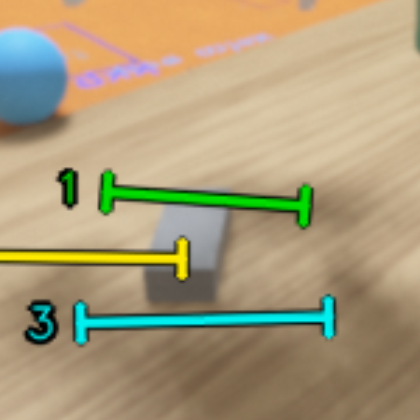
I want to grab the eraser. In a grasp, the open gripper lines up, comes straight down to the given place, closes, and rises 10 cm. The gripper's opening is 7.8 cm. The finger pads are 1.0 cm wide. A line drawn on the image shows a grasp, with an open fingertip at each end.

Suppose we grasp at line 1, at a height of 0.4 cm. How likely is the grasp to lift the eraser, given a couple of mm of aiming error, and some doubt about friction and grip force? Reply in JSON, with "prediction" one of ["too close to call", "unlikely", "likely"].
{"prediction": "unlikely"}
